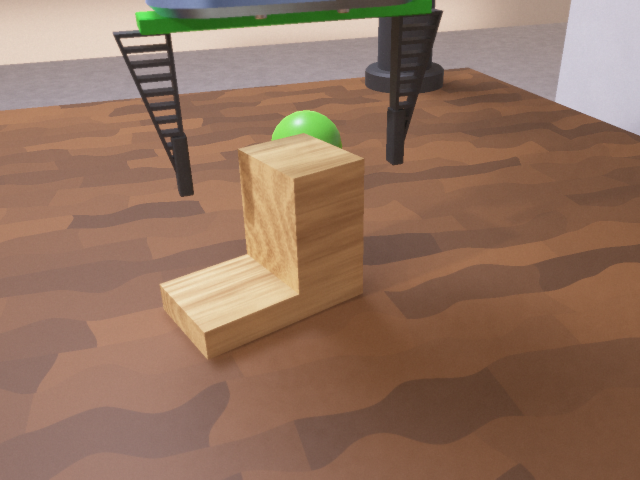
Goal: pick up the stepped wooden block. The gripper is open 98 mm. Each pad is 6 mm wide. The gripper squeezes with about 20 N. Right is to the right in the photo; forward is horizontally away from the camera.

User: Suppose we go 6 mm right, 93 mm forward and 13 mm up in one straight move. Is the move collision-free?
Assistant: Yes
